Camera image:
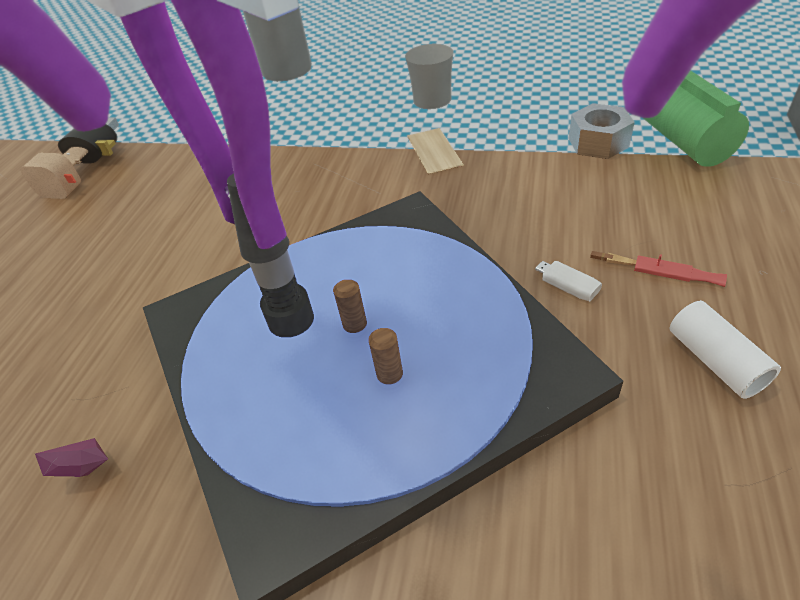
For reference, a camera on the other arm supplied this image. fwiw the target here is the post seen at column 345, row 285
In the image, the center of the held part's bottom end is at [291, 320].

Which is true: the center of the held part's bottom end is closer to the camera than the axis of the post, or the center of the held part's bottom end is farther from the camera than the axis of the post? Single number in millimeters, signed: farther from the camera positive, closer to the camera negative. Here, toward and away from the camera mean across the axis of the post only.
-12.4
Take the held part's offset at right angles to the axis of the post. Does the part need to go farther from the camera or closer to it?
Farther from the camera, by 12.4 mm.
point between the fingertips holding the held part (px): [256, 230]
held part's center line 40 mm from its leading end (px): [268, 255]
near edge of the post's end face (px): [347, 291]
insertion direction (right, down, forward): [0.10, 0.68, 0.73]
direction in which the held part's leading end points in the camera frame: [0.09, 0.68, 0.73]
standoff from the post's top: 0.3 mm
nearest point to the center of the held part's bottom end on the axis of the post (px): [345, 285]
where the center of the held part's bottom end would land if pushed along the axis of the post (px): [291, 320]
